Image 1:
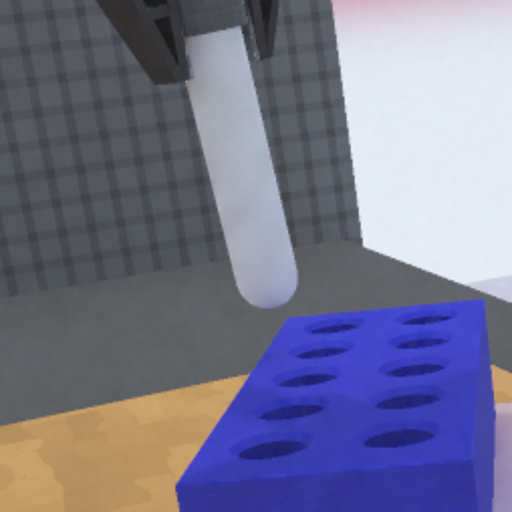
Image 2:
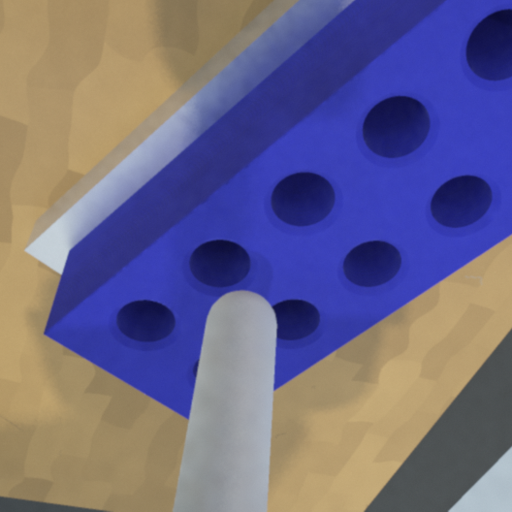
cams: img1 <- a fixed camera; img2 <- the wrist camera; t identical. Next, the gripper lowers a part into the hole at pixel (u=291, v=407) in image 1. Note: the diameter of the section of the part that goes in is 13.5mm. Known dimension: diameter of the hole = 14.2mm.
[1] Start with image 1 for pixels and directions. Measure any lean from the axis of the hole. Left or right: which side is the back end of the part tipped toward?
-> Left
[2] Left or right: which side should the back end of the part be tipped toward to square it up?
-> Right
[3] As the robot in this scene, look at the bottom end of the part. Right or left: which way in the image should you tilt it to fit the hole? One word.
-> left
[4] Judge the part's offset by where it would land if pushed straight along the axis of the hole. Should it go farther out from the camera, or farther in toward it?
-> Farther in toward the camera, 9.4 mm.
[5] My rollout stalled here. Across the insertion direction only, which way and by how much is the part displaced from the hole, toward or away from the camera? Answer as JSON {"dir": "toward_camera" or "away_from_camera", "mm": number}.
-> {"dir": "away_from_camera", "mm": 9.4}
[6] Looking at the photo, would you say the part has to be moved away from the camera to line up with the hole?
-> No
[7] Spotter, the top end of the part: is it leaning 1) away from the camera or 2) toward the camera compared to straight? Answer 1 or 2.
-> 2
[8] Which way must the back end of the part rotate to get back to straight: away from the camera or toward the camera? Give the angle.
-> Away from the camera, 3°
